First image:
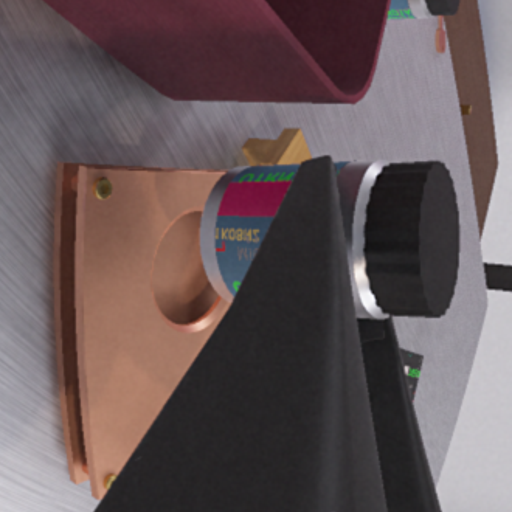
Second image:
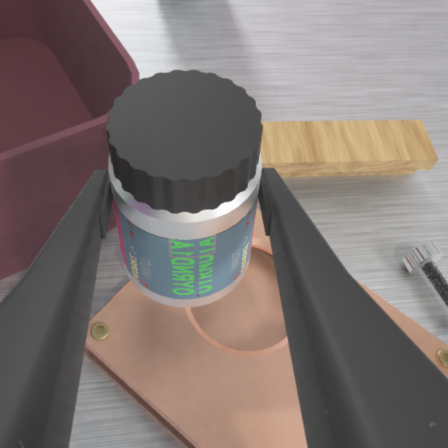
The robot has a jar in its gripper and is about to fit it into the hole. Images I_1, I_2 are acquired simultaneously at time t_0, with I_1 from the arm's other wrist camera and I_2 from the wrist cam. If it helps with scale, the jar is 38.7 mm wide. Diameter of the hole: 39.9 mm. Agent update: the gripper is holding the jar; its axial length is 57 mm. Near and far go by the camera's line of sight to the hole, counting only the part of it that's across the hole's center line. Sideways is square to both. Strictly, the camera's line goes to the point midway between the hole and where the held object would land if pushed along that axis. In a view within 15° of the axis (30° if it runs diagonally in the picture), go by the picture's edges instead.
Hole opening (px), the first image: [198, 270]
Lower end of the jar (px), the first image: [240, 235]
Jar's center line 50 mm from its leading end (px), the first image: [412, 239]
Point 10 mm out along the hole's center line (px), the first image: [221, 276]
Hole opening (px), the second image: [245, 291]
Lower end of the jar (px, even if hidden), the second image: [186, 252]
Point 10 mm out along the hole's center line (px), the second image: [250, 279]
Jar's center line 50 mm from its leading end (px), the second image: [185, 141]
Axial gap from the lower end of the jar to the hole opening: 27.6 mm
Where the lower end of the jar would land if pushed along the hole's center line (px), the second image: [180, 290]
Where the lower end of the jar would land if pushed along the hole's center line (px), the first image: [170, 221]
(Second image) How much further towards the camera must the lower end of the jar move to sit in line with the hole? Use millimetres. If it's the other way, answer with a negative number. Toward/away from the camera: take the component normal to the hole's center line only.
-5.9
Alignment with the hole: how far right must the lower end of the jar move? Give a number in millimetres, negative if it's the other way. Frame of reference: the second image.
21.8
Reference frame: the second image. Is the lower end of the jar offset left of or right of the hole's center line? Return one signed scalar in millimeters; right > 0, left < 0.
-21.8
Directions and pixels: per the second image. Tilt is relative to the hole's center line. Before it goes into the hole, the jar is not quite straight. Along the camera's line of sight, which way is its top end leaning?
Away from the camera
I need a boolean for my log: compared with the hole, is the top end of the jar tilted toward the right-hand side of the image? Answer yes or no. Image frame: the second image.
no
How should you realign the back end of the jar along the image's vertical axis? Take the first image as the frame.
Tilt it down
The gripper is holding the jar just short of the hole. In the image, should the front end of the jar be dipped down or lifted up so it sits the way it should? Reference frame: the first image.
up
